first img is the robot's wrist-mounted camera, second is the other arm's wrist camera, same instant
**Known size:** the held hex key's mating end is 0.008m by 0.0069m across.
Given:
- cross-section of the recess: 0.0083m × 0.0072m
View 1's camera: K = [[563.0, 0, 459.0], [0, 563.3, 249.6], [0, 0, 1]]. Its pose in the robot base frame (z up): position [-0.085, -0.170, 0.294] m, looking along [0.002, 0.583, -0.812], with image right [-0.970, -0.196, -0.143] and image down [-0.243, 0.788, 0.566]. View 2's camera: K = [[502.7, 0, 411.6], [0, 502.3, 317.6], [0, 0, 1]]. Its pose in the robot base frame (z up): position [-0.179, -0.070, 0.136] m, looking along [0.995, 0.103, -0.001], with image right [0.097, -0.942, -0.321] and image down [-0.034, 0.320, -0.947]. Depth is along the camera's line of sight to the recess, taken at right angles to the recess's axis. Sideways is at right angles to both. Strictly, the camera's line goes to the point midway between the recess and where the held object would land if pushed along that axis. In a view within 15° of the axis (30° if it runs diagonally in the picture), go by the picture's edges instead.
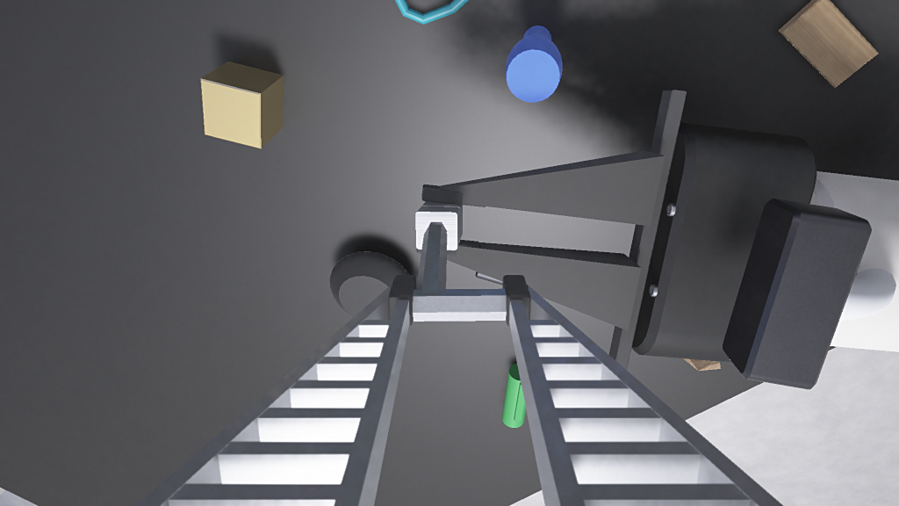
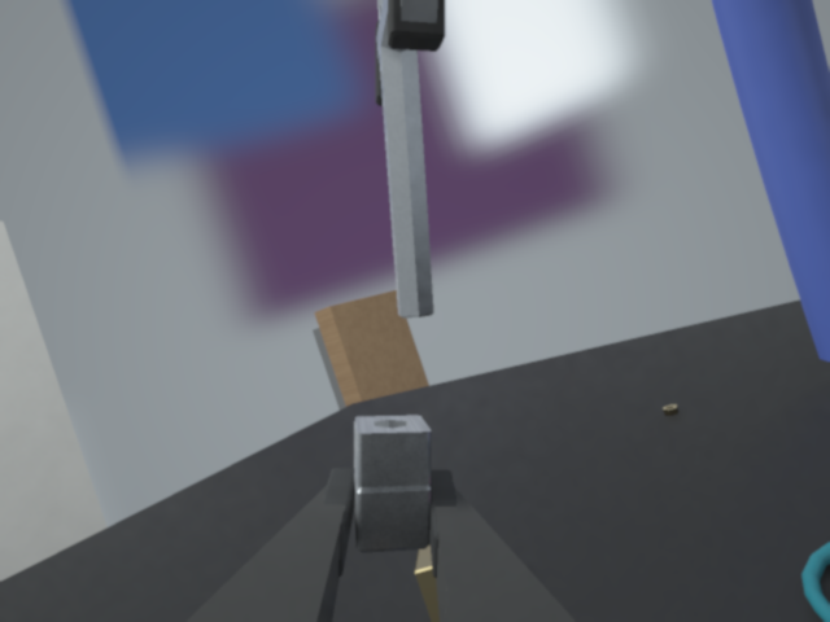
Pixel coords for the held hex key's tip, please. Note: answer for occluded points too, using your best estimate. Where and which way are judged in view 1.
[435, 233]
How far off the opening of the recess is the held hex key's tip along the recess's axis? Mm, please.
23 mm
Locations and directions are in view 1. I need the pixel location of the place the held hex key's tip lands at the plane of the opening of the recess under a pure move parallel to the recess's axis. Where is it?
[443, 219]
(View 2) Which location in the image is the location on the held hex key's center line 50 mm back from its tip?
[398, 62]
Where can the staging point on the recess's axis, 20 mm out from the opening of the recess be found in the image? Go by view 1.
[428, 244]
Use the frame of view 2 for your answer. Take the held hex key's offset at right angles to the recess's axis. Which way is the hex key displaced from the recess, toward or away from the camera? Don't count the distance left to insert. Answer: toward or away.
toward
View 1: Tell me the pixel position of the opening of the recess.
[436, 231]
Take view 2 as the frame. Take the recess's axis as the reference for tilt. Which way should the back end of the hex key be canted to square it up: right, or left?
It should be canted right.
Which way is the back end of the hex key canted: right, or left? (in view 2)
It's canted left.
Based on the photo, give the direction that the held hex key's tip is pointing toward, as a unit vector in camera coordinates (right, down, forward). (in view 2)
[0.07, 0.99, 0.13]
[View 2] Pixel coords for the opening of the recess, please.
[391, 423]
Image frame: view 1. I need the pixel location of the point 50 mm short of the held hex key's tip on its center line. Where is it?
[430, 297]
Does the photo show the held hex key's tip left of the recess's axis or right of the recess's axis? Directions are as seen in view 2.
Right
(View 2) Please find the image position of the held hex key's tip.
[416, 315]
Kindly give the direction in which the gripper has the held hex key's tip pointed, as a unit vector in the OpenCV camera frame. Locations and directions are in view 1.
[-0.01, -0.36, 0.93]
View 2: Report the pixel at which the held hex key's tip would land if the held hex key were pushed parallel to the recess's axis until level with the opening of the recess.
[415, 426]
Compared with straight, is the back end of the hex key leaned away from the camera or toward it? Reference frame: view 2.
Toward the camera
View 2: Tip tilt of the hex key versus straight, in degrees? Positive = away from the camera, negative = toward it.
+7°
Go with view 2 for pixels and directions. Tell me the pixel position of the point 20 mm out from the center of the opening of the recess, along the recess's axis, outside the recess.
[391, 329]
